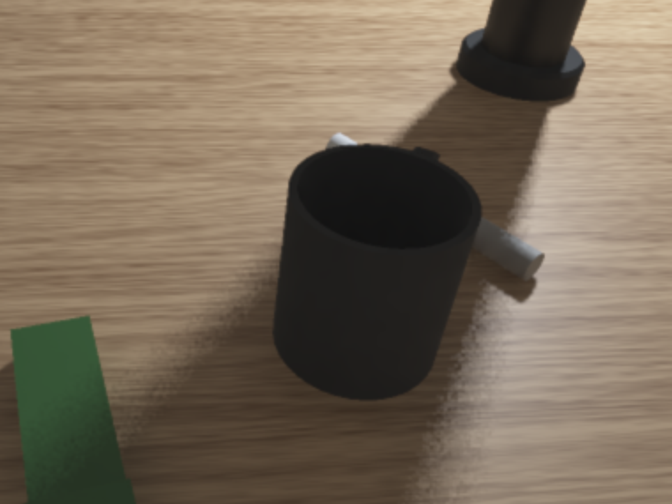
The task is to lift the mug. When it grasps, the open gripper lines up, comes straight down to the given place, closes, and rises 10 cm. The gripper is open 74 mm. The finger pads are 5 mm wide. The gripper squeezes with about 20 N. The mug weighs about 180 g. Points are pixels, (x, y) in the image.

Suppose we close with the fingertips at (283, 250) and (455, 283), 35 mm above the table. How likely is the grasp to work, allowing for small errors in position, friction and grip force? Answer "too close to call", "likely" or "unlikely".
too close to call
